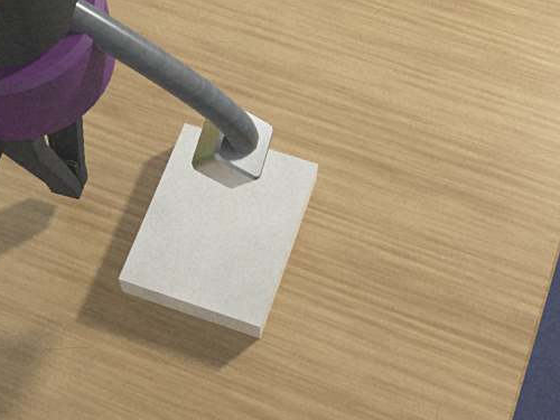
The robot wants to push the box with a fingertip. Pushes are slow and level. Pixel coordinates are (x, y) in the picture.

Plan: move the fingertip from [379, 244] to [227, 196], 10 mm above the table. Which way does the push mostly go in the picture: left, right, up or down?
left

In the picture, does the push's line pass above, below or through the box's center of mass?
Above it

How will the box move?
It slides, and turns counterclockwise by about 25° (seen from above).
